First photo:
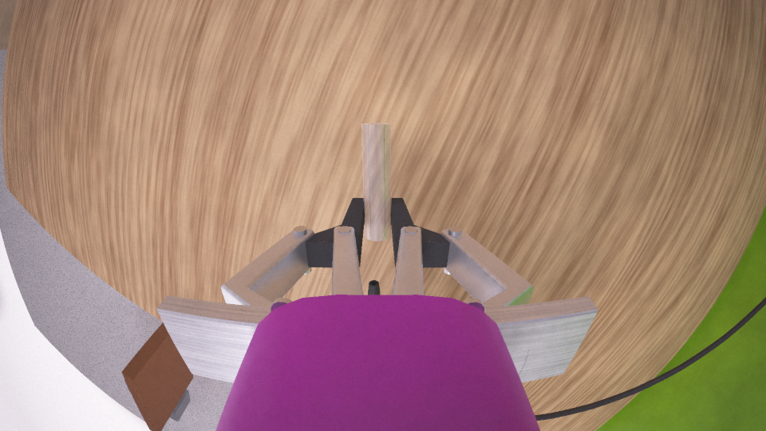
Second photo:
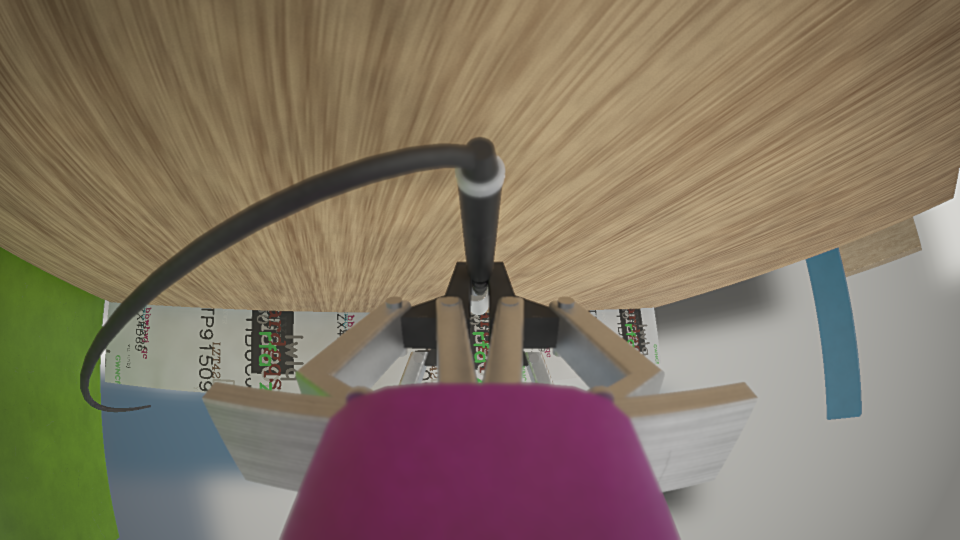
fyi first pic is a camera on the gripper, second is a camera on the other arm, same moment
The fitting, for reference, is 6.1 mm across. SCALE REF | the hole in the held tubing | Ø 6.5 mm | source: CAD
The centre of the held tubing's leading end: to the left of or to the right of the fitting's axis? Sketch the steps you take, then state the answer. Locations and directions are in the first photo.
Leading end at [378, 235], fitting at [373, 283]
Gap along the axis ≈ 21.9 mm
Pushed straight on, it lands at [377, 275]
Its miss has a component of 4.0 px right
Scale that way ≈ 2.1 px/mm
Offset = 4.0 / 2.1 = 1.9 mm
Final answer: Right
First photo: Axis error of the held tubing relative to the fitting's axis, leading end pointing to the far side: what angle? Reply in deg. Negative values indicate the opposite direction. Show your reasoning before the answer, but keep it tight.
If it were straight, the held tubing would be seen about 62° from end-on
It's seen about 66° from end-on
Its tail end leans 66 - 62 = 4° to the far side, so its leading end points to the near side
Final answer: -4
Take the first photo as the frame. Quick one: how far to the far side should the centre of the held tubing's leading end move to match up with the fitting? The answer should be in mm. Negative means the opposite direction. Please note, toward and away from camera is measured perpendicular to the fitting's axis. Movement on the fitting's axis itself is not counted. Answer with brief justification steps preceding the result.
The first photo: leading end at [378, 235], fitting at [373, 283]
The second photo: leading end at [475, 288], fitting at [480, 289]
Let g be the gap along the axis, d the offset away from the first photo's camera, and s the offset to the right in the first photo
s ≈ 1.9 mm
In the first photo it looks 21.1 mm out along the axis: 0.8 g + 0.6 d - 0.01 s = 21.1
In the second photo it looks -0.4 mm out along the axis: 0.25 g - 0.97 d - 0.01 s = -0.4
Solving: g = 21.9 mm, d = 6.0 mm
Final answer: -6.0
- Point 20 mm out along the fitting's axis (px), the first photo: [373, 246]
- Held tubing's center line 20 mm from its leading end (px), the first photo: [377, 193]
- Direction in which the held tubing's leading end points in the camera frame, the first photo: [0.01, 0.94, 0.35]
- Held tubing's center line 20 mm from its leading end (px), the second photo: [477, 296]
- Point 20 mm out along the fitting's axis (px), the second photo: [480, 300]
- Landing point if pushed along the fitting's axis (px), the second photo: [475, 275]
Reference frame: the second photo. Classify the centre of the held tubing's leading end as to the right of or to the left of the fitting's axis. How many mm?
1.7 mm left
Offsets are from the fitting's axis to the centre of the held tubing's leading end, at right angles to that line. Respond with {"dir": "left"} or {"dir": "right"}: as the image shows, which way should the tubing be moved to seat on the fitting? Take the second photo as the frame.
{"dir": "right"}
